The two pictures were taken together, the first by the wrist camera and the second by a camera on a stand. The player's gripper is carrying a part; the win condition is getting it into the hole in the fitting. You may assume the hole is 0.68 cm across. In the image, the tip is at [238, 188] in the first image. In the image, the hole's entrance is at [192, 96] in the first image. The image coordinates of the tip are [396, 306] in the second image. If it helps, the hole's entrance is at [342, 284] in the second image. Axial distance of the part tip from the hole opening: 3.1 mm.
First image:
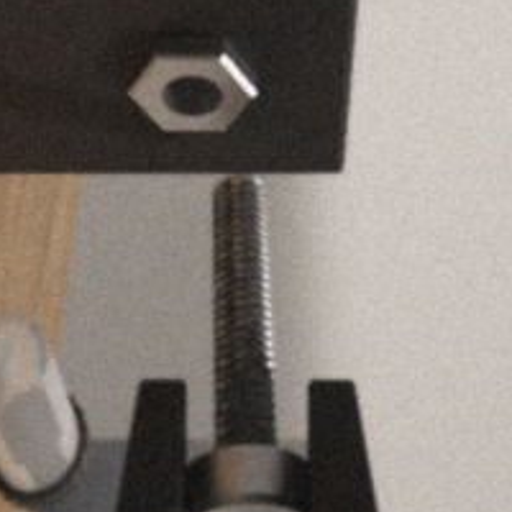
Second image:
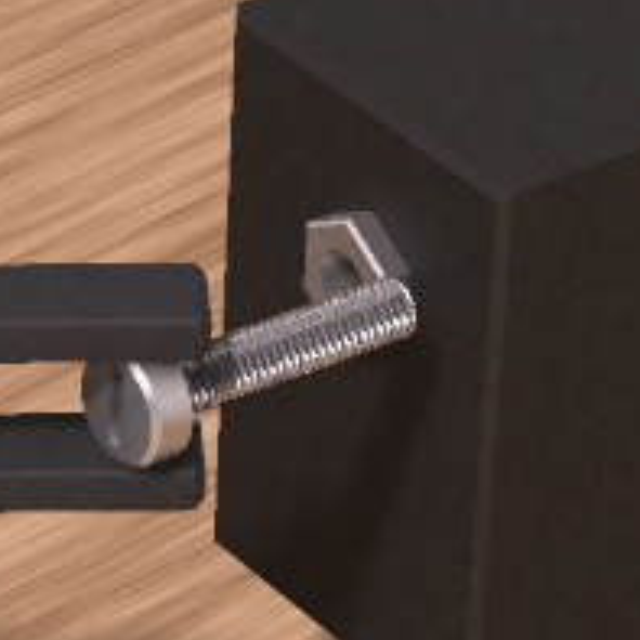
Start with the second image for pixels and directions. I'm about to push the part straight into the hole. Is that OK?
Not yet. Swing the part's back end 3° farther from the camera, pivoting on its tip. Move the part 3.6 mm up in the image and 12.3 mm farther from the camera. Then push it straight in.
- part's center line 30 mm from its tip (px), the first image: [247, 499]
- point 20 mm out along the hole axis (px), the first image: [181, 272]
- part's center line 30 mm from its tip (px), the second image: [135, 401]
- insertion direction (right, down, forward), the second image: [0.83, -0.31, 0.47]
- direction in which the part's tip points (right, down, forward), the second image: [0.81, -0.30, 0.51]
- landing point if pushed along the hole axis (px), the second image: [424, 296]
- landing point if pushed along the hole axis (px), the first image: [238, 164]
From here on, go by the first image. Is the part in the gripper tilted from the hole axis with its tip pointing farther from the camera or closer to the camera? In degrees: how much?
closer, 2°
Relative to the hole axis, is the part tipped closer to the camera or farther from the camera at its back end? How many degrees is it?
farther, 2°
